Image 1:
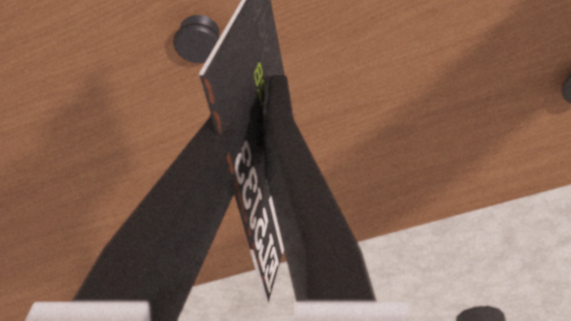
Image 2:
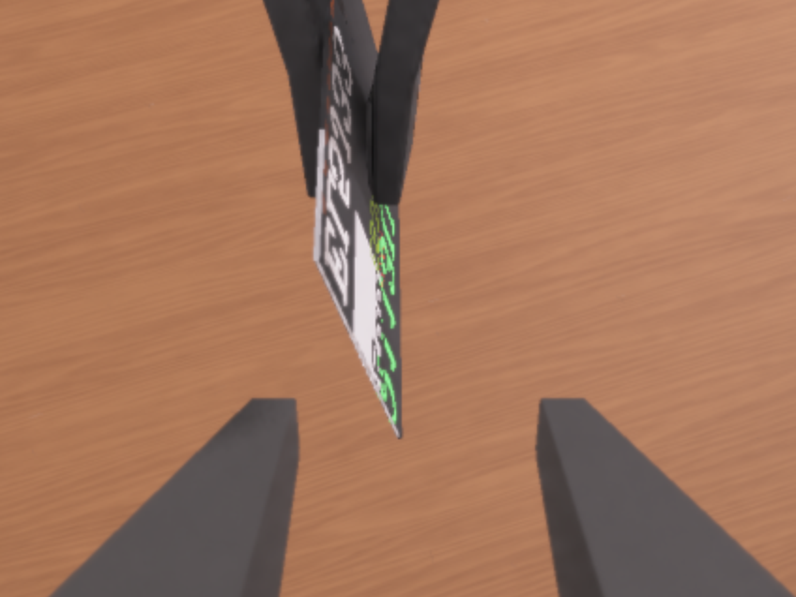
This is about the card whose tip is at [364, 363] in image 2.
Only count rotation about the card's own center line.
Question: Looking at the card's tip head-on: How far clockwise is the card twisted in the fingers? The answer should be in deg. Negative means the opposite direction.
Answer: -12

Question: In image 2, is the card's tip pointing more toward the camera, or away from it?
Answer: toward
